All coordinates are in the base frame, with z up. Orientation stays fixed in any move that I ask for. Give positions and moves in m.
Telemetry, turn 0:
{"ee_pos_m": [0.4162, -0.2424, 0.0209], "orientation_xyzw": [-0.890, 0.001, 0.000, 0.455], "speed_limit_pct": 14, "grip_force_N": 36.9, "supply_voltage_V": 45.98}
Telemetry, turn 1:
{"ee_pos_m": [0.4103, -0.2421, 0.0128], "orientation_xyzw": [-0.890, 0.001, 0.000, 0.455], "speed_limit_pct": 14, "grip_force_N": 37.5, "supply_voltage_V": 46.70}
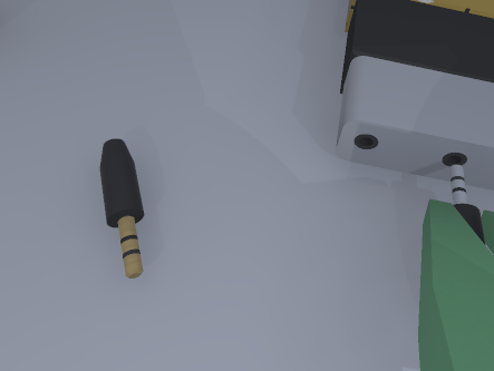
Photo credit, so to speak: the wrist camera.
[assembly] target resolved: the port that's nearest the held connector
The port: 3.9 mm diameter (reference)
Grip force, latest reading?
37.5 N
